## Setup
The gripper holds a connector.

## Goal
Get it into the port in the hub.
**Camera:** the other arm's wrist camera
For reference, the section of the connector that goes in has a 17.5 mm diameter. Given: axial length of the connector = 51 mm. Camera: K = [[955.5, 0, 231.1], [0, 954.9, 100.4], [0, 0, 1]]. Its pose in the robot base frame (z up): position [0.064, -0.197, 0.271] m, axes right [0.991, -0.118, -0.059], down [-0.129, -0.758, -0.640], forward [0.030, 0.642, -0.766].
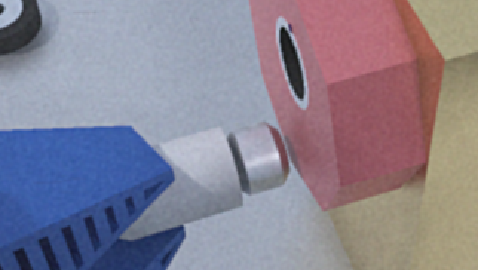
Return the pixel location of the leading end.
(282, 150)
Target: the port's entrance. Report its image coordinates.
(291, 63)
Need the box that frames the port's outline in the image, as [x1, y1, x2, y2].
[279, 26, 304, 100]
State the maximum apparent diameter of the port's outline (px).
77 px
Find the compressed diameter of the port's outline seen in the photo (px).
17 px
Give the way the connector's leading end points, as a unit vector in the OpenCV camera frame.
[0.95, -0.28, 0.13]
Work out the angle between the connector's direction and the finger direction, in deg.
22°
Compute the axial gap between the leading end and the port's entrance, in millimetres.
2 mm
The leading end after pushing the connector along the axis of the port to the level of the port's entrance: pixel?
(291, 148)
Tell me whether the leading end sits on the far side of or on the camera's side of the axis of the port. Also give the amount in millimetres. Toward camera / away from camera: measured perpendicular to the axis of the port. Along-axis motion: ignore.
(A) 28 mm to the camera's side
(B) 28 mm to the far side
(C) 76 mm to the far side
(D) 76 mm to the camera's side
B
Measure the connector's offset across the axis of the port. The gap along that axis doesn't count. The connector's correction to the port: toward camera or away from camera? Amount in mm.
Toward camera, 28 mm.
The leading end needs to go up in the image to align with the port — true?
Yes
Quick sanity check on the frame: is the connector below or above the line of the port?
Below
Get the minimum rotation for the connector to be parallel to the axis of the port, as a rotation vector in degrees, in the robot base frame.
[0, 1, 0]
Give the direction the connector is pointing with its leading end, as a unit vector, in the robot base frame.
[0.98, 0.18, 0.03]
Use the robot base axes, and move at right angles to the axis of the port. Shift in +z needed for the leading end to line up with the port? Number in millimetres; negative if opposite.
35
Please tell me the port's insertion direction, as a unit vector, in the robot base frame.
[0.98, 0.18, 0.00]
